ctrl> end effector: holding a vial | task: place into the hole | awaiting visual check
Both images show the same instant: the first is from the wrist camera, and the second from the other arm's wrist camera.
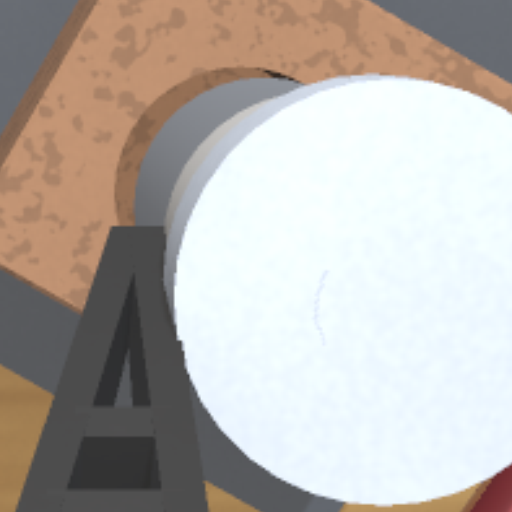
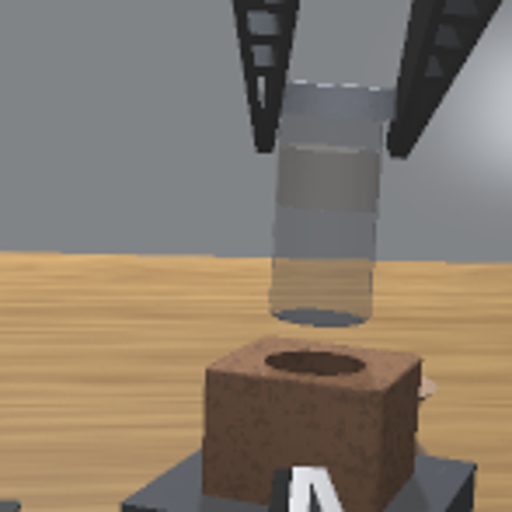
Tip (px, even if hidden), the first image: [259, 204]
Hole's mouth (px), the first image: [239, 191]
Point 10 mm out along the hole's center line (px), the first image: [255, 203]
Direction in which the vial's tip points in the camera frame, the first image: [-0.02, -0.11, 0.99]
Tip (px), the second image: [319, 317]
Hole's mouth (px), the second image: [315, 362]
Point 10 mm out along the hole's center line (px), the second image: [317, 318]
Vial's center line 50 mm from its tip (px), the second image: [334, 86]
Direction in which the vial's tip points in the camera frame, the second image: [-0.07, 0.97, 0.22]
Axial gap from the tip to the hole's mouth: 10 mm
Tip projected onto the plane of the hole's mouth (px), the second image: [317, 362]
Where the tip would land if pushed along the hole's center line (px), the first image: [243, 192]
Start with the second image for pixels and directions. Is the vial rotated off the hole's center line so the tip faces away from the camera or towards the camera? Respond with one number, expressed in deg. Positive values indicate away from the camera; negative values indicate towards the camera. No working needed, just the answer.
0
